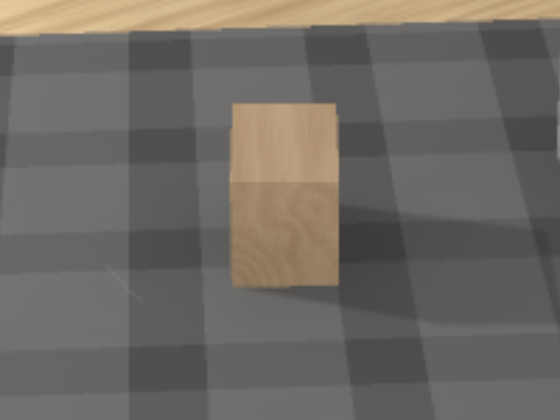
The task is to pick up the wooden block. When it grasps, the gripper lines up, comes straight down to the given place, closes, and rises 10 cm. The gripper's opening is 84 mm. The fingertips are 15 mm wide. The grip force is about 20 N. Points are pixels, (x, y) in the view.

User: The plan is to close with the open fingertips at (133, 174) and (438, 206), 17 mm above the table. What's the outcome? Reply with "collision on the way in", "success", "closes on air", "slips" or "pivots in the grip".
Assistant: success
